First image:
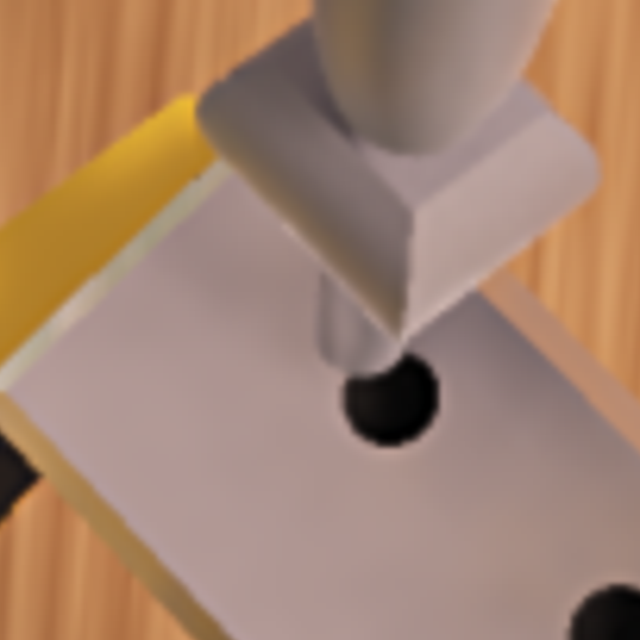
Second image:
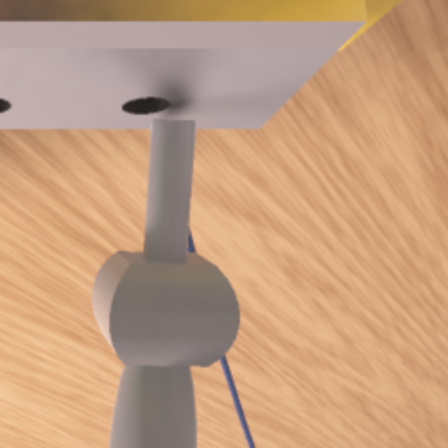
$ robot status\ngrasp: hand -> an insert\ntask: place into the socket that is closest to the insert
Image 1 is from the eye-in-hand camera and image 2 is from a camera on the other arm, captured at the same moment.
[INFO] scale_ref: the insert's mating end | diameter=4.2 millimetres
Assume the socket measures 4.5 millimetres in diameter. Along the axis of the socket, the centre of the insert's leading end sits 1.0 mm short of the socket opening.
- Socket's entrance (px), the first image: (391, 397)
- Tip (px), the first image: (359, 334)
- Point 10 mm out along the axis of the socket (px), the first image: (342, 360)
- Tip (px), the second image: (174, 119)
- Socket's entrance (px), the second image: (145, 106)
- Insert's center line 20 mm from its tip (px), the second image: (160, 323)
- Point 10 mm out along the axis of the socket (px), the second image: (150, 208)
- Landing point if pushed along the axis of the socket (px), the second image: (173, 109)
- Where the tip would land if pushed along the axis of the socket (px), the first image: (364, 338)
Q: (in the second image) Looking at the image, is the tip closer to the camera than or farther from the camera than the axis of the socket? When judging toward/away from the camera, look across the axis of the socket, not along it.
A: Farther
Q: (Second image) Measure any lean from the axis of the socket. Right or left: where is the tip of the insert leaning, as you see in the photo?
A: right
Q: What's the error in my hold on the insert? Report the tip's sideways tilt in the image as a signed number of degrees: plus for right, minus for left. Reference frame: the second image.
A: 6°
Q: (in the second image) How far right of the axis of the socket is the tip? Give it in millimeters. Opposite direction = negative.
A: 2.5
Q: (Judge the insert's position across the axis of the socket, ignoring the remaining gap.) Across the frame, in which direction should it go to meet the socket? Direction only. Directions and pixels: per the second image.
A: left
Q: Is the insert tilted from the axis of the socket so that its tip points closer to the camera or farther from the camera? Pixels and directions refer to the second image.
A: Closer
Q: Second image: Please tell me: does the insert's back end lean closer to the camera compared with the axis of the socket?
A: No
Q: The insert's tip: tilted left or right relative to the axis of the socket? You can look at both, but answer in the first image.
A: Left
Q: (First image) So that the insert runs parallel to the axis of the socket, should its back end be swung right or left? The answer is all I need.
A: Left
